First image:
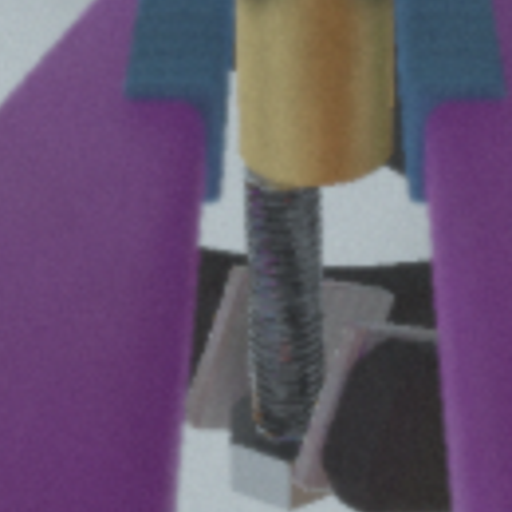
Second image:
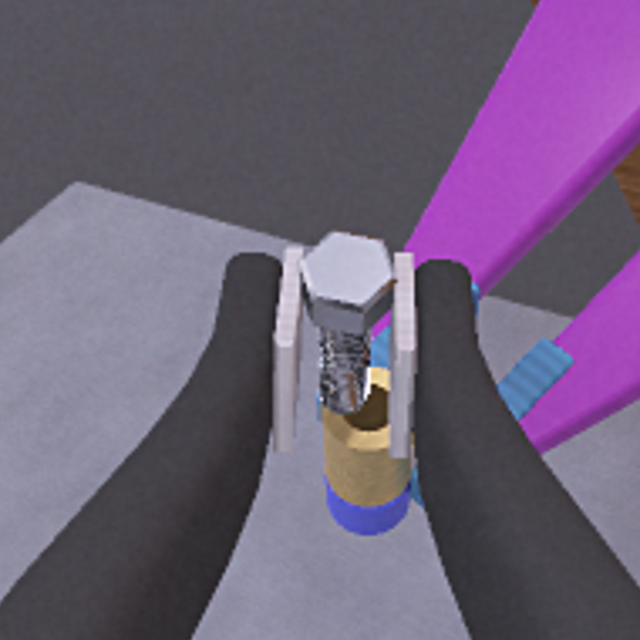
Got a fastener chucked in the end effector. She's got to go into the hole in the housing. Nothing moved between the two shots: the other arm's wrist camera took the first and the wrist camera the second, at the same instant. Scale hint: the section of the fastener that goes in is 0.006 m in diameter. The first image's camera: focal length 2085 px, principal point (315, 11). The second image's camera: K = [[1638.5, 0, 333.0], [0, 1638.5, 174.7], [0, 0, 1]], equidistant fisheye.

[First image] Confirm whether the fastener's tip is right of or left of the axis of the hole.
left
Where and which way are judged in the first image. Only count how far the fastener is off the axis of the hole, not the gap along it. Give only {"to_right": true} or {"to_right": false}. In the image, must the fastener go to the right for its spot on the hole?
{"to_right": true}
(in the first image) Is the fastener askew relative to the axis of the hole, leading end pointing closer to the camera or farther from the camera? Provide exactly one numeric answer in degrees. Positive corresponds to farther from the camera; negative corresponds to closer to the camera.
2
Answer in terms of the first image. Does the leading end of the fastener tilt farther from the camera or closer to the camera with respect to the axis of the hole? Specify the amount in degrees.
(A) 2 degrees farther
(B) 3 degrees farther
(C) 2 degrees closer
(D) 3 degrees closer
A
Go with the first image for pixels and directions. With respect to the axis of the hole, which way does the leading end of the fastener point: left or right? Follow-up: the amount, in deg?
1 degree left
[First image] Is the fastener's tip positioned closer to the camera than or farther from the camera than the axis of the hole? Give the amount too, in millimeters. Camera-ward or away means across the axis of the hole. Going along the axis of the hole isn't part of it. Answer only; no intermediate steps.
1.8 mm farther
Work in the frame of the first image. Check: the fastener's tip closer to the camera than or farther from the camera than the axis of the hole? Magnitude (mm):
1.8 mm farther
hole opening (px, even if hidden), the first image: (315, 146)
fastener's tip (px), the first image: (281, 167)
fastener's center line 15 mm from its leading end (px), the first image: (286, 336)
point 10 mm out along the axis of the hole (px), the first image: (315, 260)
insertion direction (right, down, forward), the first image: [0.00, -0.89, -0.45]
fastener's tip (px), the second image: (343, 393)
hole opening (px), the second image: (368, 407)
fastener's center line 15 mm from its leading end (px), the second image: (345, 331)
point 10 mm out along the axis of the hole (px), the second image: (368, 368)
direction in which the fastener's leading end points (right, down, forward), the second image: [-0.01, 0.58, 0.81]
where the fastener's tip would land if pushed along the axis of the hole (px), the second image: (343, 404)
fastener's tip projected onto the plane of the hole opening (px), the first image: (281, 133)
